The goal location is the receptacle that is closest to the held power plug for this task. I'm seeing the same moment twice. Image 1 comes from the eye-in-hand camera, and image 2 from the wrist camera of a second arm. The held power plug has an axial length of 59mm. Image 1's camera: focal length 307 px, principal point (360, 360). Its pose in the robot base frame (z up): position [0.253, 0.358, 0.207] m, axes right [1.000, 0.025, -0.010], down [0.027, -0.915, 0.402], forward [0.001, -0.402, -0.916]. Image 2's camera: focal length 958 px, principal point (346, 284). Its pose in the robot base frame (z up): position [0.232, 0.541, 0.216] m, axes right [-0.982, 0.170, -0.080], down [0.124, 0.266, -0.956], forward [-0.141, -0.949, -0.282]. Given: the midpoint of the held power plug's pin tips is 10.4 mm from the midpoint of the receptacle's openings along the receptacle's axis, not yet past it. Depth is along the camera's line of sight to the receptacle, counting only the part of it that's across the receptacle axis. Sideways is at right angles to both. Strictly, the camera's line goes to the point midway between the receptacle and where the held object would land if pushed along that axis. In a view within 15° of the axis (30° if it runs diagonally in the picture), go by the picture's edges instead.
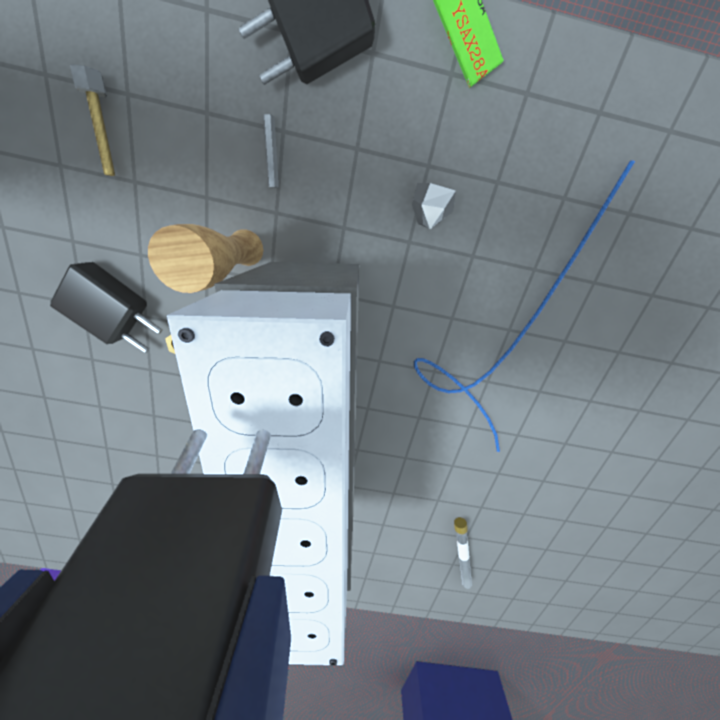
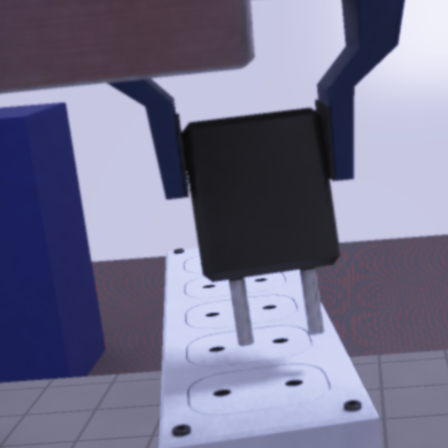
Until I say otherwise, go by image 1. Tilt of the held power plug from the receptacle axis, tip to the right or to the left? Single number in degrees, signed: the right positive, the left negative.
-8
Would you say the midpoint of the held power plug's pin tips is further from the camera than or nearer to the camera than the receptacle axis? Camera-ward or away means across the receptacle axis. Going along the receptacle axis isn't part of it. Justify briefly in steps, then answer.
Image 1: tip at (232, 432), receptacle at (266, 399)
Image 2: tip at (281, 339), receptacle at (258, 387)
Let g be the gap along the axis, d the offset away from image 1's camera, and s the offset to the right in image 1
s ≈ -3.7 mm
In image 1 it looks 13.3 mm out along the axis: 0.58 g + 0.82 d + 0.03 s = 13.3
In image 2 it looks 12.0 mm out along the axis: 0.93 g + 0.33 d + 0.18 s = 12.0
Solving: g = 10.4 mm, d = 9.0 mm
Answer: further
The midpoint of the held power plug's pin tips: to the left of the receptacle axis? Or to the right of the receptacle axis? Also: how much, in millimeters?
left, 3.7 mm
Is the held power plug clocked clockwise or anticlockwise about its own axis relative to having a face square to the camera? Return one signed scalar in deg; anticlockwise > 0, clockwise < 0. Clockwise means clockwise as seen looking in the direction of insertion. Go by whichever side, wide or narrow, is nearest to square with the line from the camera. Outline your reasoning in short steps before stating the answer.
Across its tip, its midline runs from (193, 432) to (270, 433)
Square to the camera, that would run from (192, 421) to (269, 443)
So it's rolled about 26° anticlockwise
Answer: 26
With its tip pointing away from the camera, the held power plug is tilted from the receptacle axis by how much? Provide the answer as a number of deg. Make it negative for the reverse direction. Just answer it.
-11
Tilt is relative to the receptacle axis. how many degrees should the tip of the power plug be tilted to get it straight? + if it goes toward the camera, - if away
-11°
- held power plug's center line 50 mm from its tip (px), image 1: (140, 662)
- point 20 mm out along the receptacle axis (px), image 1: (245, 438)
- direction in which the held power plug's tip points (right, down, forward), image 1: [-0.01, -0.61, 0.79]
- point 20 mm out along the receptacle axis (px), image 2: (250, 316)
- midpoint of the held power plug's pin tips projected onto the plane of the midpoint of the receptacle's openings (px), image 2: (285, 376)
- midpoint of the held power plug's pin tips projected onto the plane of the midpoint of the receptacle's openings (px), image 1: (244, 413)
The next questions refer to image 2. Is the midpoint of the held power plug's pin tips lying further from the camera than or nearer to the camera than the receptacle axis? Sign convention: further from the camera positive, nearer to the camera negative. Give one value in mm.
6.2
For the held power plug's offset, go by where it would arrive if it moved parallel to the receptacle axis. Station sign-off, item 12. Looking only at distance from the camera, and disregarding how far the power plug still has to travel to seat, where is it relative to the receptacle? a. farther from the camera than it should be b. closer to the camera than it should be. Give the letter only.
a
